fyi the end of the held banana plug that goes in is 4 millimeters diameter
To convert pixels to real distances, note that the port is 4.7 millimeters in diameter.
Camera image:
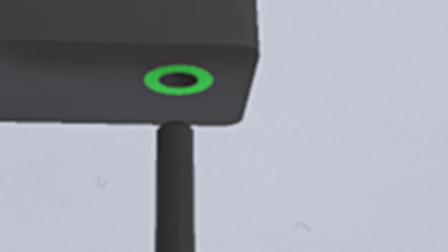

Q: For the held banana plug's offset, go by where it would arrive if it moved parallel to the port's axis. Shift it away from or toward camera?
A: Away

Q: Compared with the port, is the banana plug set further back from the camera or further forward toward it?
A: Further forward

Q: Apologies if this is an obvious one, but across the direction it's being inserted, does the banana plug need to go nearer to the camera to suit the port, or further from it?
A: further
